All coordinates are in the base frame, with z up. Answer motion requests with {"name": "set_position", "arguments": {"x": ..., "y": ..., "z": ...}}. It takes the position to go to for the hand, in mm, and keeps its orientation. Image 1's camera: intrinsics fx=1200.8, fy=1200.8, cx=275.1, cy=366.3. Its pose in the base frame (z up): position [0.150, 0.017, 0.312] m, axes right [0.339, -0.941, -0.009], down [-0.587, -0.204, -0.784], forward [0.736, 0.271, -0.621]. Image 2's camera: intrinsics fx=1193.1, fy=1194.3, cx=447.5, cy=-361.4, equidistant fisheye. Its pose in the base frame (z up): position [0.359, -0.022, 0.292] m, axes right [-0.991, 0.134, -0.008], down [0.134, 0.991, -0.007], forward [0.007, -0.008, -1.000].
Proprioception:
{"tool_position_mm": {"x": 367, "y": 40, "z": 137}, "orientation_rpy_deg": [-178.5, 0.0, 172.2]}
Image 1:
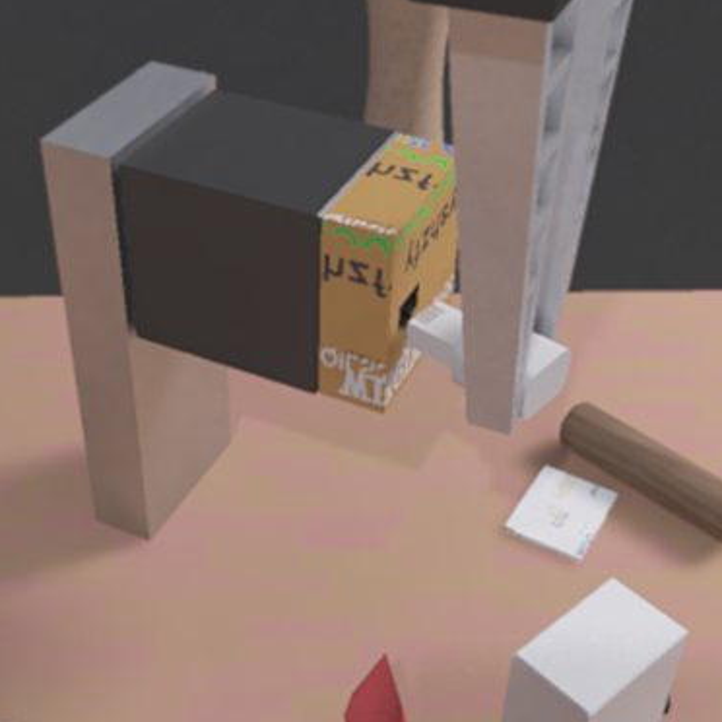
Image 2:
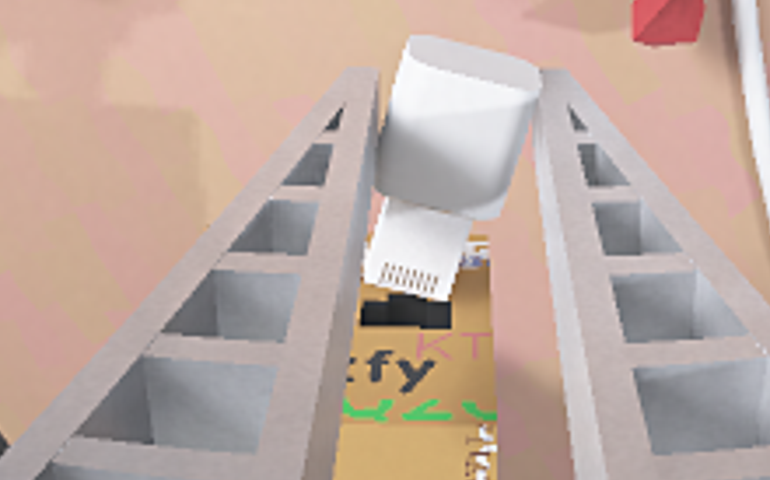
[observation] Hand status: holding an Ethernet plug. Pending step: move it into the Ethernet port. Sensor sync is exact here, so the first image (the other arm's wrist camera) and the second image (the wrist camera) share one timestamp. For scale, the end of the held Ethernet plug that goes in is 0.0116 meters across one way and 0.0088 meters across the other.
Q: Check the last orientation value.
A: [-178.5, 0.0, 172.2]
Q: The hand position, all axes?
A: {"x": 367, "y": 40, "z": 137}
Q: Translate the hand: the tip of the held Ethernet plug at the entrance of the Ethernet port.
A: {"name": "set_position", "arguments": {"x": 367, "y": 44, "z": 140}}
